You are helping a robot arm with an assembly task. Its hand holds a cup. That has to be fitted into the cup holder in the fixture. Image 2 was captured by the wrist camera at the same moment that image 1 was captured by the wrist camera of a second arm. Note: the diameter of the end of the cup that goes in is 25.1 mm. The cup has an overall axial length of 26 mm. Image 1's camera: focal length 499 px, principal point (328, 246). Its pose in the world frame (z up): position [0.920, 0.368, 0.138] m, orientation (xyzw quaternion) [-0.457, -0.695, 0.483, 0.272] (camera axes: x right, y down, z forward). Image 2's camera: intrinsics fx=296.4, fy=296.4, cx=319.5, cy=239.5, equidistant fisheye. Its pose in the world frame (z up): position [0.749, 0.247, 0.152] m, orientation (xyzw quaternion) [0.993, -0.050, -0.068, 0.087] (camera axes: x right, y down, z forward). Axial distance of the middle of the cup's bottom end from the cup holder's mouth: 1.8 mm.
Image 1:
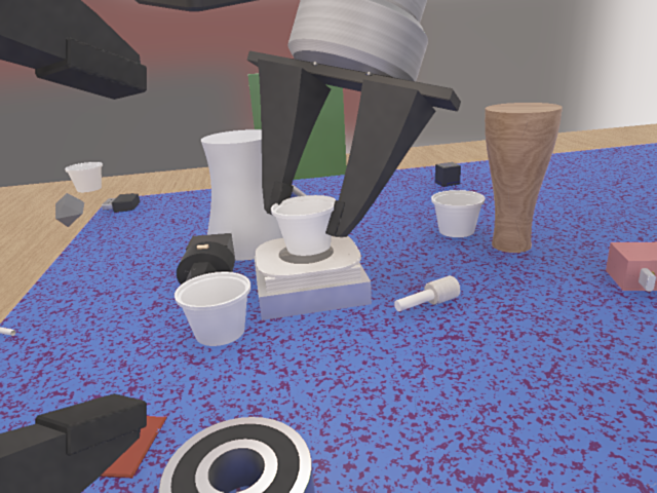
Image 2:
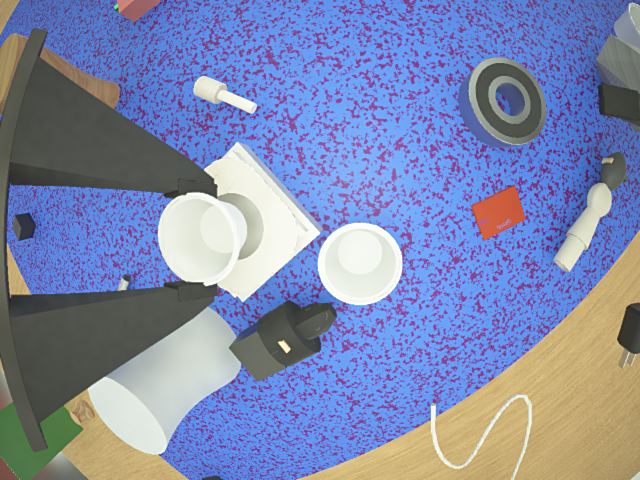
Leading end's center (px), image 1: (309, 247)
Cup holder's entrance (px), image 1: (306, 252)
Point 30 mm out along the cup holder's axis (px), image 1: (301, 202)
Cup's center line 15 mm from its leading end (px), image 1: (306, 222)
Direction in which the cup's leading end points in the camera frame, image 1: [0.10, 0.92, 0.37]
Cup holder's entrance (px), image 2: (231, 227)
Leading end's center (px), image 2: (222, 228)
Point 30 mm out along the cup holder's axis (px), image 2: (199, 238)
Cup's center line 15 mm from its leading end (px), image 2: (207, 235)
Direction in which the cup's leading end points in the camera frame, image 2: [0.12, -0.22, 0.97]
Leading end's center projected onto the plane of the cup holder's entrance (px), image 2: (224, 228)
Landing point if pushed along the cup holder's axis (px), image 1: (309, 249)
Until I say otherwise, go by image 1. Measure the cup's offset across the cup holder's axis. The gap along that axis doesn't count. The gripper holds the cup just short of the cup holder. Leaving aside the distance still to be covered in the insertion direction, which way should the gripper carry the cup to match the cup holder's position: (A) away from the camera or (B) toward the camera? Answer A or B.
B
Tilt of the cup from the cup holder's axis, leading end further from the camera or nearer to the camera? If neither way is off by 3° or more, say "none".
none
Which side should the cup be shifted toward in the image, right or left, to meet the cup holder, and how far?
Left, 2 mm
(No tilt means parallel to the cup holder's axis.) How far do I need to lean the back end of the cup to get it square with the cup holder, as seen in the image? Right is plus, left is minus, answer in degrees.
2°
